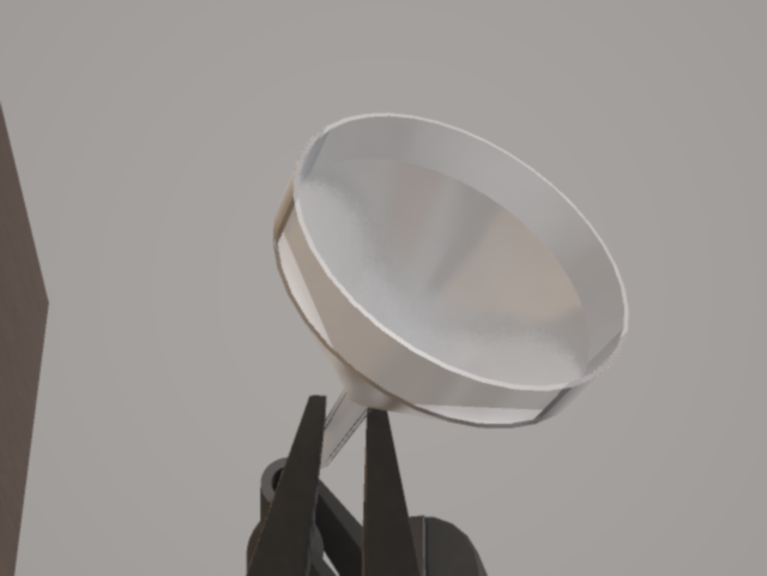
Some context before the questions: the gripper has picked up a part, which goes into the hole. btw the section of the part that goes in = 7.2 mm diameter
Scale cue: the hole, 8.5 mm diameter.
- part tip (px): [318, 456]
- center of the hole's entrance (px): [289, 482]
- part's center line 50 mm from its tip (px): [413, 317]
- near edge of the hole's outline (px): [288, 499]
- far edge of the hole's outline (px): [291, 466]
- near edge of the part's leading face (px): [317, 468]
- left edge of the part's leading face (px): [306, 453]
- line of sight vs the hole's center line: 30.1 degrees
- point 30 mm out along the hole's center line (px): [295, 405]
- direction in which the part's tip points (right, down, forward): [-0.39, 0.64, 0.66]
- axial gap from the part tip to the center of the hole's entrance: 11 mm
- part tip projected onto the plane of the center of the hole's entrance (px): [315, 483]
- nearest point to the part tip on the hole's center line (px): [291, 455]
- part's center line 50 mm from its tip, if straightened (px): [336, 301]

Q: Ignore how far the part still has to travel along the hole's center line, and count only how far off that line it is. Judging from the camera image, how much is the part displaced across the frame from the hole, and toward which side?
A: 6 mm toward the right

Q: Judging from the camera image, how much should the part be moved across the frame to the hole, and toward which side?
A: 6 mm toward the left

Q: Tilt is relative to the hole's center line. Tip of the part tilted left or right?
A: Left

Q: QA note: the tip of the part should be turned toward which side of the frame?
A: Right
